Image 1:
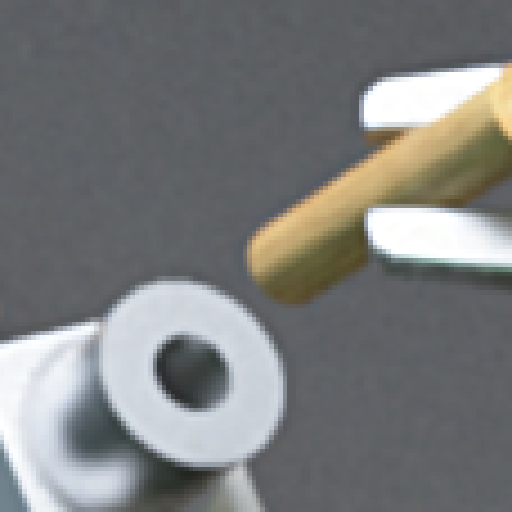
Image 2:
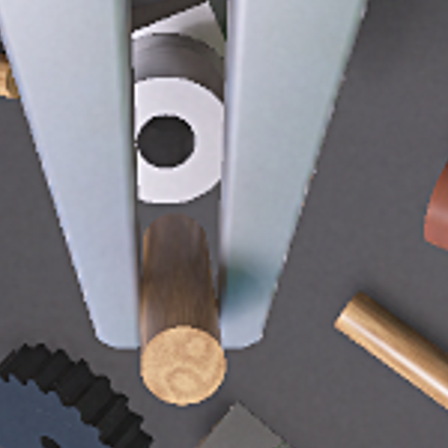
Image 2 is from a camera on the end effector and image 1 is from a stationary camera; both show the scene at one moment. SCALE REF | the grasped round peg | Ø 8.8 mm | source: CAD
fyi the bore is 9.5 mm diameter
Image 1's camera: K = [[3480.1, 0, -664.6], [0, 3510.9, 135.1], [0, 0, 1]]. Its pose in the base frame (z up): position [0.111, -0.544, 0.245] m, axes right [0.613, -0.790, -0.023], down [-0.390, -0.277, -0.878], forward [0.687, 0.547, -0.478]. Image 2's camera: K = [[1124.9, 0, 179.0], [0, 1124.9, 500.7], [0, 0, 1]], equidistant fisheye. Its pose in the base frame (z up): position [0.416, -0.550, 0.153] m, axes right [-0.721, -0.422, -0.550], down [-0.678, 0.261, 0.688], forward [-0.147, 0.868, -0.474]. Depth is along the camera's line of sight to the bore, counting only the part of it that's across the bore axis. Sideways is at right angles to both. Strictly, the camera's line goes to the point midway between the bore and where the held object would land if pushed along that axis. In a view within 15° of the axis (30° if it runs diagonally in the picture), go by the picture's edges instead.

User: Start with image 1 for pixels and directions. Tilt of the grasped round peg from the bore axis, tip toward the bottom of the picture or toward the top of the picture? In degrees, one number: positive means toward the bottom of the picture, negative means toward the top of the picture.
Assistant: -6
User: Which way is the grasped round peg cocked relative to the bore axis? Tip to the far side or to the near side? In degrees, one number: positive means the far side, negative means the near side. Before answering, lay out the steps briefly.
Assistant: Tip at [285, 266]
30 mm back along its center line: [457, 155]
If it were straight, that would be at [421, 144]
The difference has a component of 19.9 px to the far side
At about 8.25 px/mm, that's 19.9 / 8.25 = 2.4 mm
Its rear end leans asin(2.4 / 30) = 5° that way, so its tip points to the near side
Final answer: -5
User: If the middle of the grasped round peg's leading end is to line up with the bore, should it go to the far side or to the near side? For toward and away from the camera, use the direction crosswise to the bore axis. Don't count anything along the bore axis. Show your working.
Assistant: Image 1: tip at [285, 266], bore at [192, 372]
Image 2: tip at [175, 243], bore at [166, 141]
Let g be the gap along the axis, d the offset away from image 1's camera, and s the offset downward in image 1
s ≈ -1.8 mm
In image 1 it looks 14.6 mm out along the axis: 0.55 g + 0.83 d = 14.6
In image 2 it looks 14.1 mm out along the axis: 0.34 g - 0.64 d - 0.69 s = 14.1
Solving: g = 31.6 mm, d = -3.3 mm
Final answer: Far side
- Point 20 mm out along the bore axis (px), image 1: [269, 304]
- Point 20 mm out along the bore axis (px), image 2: [166, 188]
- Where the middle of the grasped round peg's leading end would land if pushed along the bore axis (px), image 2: [173, 161]
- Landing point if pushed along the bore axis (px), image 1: [162, 376]
